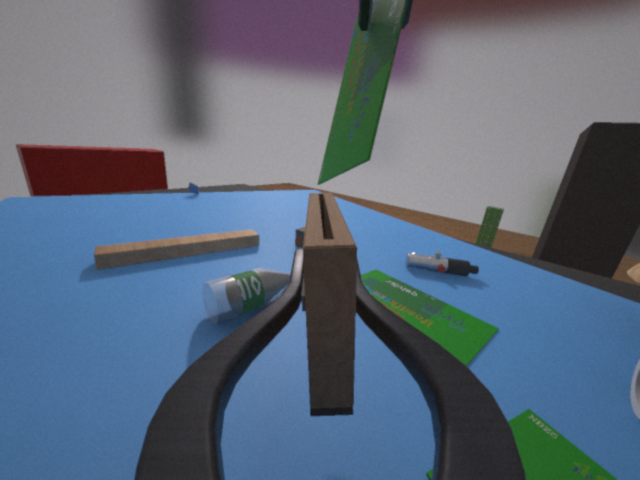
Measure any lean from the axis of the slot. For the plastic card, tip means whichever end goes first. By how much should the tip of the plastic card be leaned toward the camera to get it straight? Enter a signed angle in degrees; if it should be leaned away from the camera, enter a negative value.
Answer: -18°

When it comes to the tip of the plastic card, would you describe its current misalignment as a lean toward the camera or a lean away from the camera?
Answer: Toward

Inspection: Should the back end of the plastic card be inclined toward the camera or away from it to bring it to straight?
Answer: The back end should be inclined 18° toward the camera.

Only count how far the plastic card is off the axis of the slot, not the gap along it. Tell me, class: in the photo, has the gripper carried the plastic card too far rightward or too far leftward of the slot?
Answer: It has carried it too far rightward.

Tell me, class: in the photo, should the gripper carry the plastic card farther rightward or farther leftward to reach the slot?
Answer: It should carry it farther leftward.

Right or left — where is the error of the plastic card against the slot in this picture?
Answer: Right

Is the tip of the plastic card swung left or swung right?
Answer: It's swung left.

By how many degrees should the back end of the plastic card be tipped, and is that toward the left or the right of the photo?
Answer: 14°, toward the left.

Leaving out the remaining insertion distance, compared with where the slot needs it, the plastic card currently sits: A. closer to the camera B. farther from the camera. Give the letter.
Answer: B

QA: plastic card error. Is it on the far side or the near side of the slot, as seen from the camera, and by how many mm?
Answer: Far side, 29.2 mm

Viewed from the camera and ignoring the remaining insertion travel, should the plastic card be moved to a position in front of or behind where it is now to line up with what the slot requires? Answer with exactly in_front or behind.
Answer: in_front
